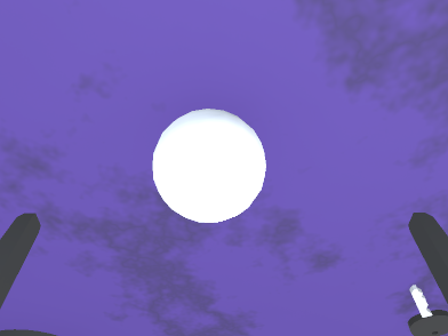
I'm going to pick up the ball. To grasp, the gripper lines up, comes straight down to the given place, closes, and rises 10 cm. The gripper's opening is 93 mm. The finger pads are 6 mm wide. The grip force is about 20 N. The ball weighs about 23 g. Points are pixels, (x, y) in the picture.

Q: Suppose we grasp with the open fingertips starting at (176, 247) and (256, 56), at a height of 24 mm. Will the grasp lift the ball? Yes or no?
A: Yes
